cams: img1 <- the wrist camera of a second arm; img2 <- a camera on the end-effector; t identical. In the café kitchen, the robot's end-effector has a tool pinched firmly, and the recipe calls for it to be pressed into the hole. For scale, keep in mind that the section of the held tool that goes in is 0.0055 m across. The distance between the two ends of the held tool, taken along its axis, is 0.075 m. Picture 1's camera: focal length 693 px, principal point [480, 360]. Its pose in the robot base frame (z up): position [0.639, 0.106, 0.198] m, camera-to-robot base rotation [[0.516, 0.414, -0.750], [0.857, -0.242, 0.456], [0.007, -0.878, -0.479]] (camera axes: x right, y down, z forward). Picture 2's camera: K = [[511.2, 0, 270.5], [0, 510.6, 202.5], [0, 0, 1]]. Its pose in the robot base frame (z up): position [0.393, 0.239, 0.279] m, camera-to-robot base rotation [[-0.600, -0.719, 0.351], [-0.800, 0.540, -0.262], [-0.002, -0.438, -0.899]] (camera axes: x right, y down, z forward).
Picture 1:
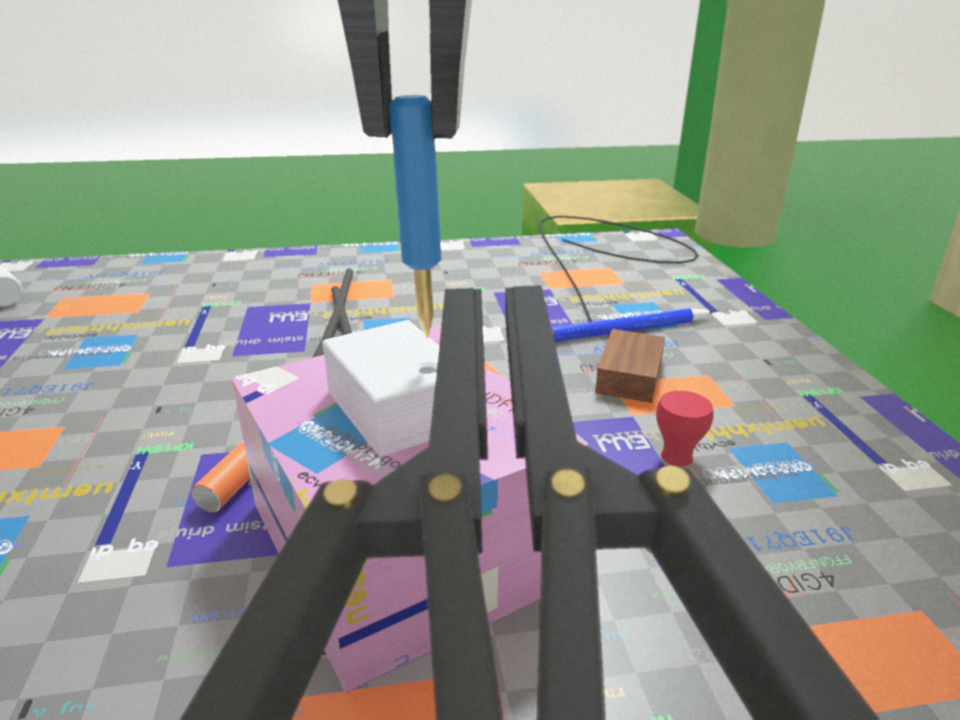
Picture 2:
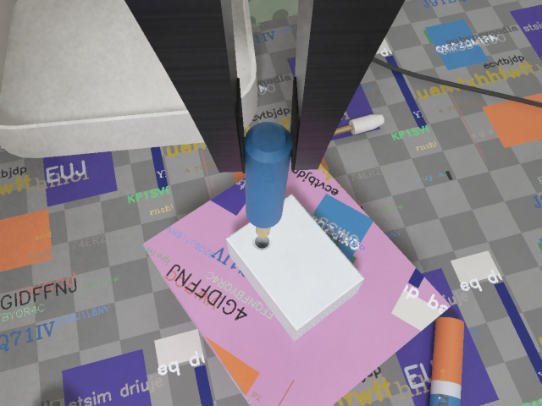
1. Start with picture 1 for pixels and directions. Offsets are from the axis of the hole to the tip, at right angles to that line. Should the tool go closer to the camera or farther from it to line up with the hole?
Closer

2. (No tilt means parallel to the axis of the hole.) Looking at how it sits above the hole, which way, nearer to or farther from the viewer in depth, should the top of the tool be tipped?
Toward the viewer

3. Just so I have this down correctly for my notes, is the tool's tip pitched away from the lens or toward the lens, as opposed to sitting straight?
Toward

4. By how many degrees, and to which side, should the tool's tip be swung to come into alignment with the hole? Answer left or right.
2 degrees, left
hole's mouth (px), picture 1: [427, 367]
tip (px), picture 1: [427, 338]
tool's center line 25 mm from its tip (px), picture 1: [422, 265]
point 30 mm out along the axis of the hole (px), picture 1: [424, 283]
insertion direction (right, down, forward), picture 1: [-0.01, 0.88, 0.48]
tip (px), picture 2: [262, 238]
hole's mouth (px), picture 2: [262, 240]
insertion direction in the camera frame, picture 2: [0.00, 0.44, 0.90]
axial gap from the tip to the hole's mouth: 9.5 mm
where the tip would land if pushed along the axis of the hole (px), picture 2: [262, 247]
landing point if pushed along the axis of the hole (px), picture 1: [427, 363]
